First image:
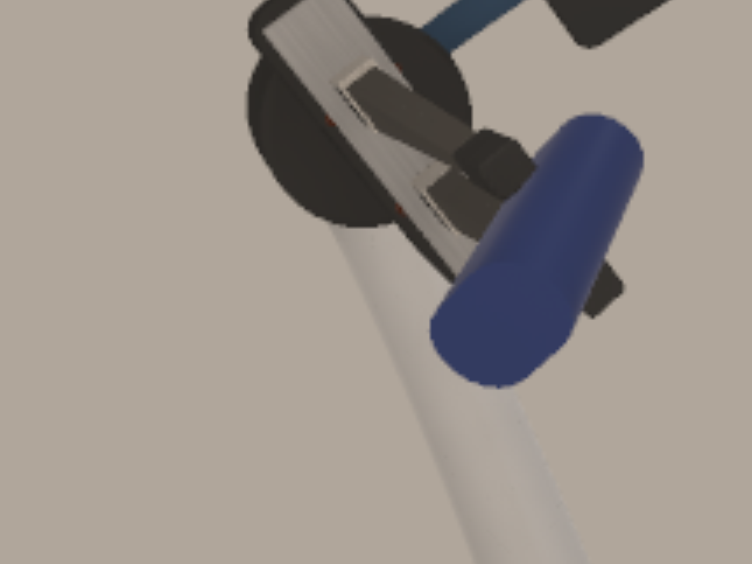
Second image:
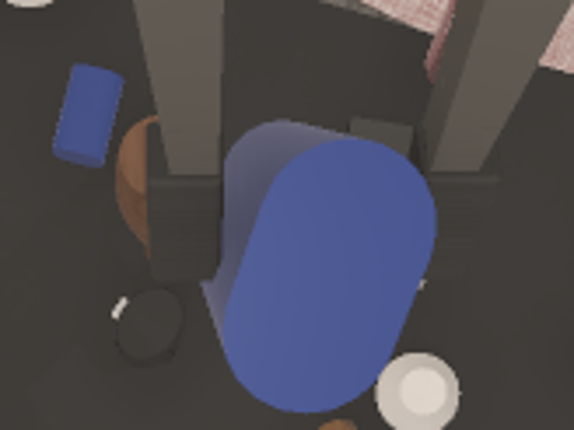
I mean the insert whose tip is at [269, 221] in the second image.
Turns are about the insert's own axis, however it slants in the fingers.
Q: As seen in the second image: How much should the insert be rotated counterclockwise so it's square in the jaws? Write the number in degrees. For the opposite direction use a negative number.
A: 19
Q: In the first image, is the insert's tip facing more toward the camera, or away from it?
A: toward
